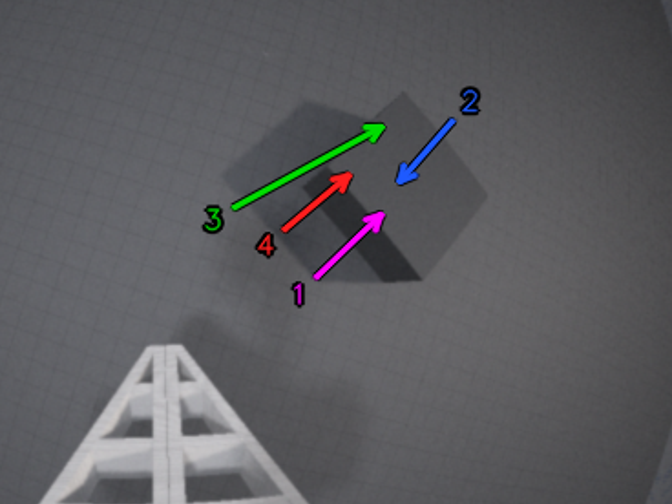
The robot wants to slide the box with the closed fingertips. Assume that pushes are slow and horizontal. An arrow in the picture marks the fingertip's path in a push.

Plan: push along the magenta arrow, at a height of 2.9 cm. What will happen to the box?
It slides along with almost no turn.
